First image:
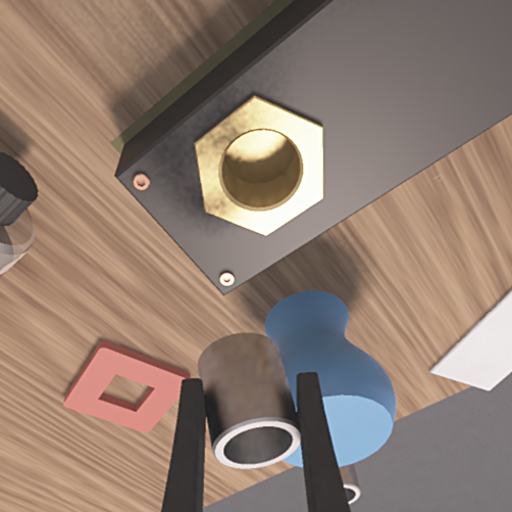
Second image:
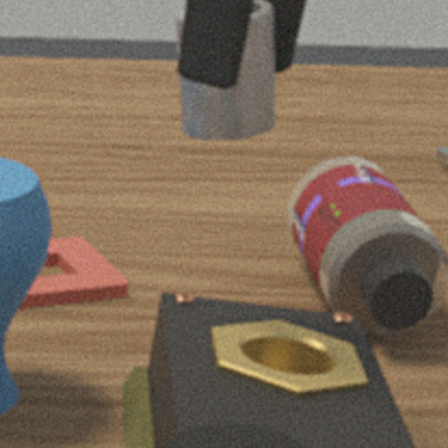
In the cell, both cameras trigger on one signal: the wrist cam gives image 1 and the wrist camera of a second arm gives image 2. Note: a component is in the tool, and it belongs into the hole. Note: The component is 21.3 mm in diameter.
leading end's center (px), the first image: (238, 361)
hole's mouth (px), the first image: (261, 172)
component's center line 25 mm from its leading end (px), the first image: (257, 443)
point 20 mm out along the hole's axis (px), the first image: (264, 207)
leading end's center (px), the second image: (228, 125)
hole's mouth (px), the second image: (288, 352)
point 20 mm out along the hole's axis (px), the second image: (307, 271)
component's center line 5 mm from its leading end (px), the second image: (227, 104)
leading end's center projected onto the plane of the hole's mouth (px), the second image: (194, 303)
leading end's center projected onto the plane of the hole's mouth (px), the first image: (236, 267)
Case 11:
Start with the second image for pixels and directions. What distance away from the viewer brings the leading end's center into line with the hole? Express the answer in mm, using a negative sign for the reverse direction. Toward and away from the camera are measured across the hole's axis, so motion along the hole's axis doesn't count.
-19.2
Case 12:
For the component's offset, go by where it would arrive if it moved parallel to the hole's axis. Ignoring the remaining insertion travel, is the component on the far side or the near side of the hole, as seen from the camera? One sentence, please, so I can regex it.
It is on the far side.
